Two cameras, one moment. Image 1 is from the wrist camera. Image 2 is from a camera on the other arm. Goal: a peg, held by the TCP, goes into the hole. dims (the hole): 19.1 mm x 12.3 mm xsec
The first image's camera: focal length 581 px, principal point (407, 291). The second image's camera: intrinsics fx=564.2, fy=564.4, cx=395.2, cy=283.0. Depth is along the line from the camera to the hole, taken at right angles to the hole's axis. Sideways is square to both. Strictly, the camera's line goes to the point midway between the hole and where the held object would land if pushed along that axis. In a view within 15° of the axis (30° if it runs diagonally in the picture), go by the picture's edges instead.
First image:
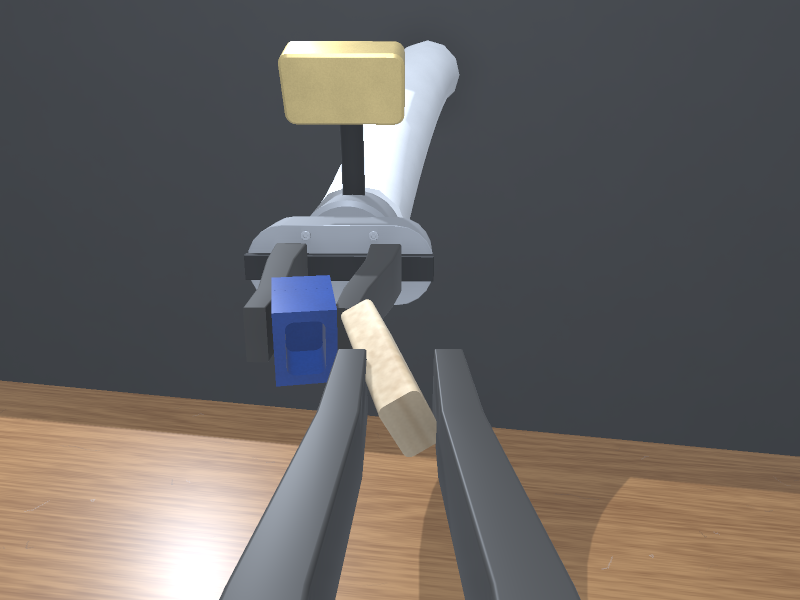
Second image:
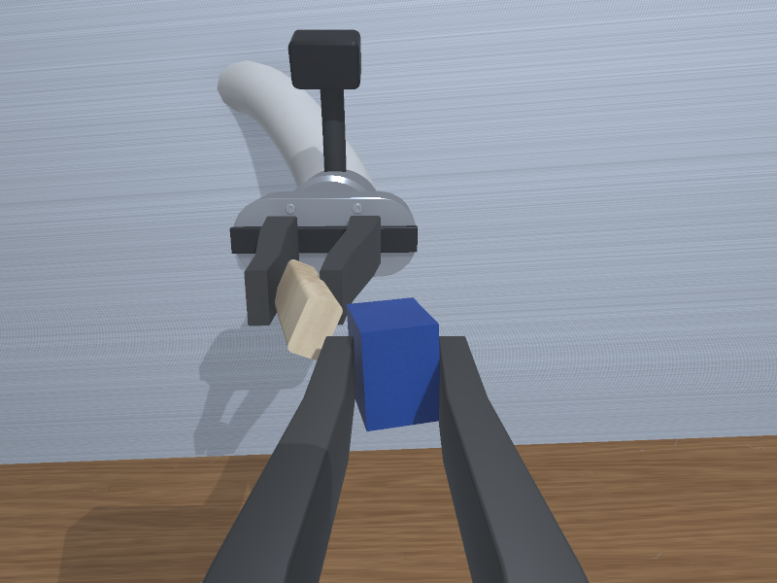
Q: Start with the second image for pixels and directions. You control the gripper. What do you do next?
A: Swing the peg's rear end 3 degrees to the right and 3 degrees further from the camera, pivoting on its tip. Twist it 27 degrees clockwise, as seen from its rear end. Move the peg 16 mm to the right and 12 mm further from the camera. Then slide it straight in.
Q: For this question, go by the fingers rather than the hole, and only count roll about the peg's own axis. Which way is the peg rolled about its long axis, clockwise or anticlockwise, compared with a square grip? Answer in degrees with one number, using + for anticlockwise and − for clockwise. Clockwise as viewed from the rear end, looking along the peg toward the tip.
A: 26
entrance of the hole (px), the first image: (305, 348)
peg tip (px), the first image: (366, 327)
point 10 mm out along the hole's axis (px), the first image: (307, 366)
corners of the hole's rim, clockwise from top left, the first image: (284, 323), (325, 320), (326, 373), (287, 376)
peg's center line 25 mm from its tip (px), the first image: (386, 369)
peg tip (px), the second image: (315, 328)
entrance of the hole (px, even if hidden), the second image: (382, 344)
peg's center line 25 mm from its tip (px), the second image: (303, 304)
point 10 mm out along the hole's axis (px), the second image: (375, 333)
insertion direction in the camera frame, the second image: [0.22, 0.23, -0.95]
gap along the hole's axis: 1 mm
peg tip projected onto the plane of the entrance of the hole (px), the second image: (315, 329)
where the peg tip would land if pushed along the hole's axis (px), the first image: (366, 326)
